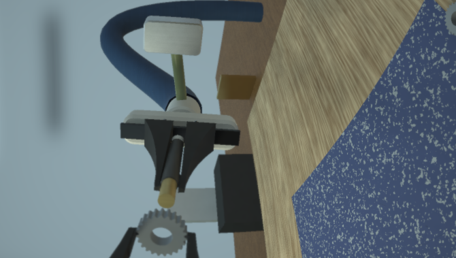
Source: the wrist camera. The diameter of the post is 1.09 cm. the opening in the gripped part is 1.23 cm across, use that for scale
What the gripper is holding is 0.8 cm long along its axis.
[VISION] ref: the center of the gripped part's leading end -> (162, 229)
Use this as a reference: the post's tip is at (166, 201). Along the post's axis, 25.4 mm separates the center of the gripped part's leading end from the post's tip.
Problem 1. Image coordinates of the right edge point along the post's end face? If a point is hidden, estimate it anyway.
(174, 202)
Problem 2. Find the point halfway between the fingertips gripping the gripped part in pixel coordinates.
(162, 232)
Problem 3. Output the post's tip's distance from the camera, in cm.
19.1 cm
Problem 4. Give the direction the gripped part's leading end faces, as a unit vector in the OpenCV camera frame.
[0.07, -0.29, 0.96]
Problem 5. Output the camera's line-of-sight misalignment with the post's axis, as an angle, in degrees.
31
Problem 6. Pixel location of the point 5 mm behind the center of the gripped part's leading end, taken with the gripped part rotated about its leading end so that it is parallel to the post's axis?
(161, 234)
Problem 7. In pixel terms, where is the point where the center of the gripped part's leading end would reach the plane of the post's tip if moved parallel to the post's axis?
(167, 205)
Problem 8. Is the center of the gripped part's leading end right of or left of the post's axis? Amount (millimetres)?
1.1 mm right
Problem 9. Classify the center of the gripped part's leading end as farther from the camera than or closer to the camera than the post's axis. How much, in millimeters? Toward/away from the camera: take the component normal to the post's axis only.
3.5 mm farther
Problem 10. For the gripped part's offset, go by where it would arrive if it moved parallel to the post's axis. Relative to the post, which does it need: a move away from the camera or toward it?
toward
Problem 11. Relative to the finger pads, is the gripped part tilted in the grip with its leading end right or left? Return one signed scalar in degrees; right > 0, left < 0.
0
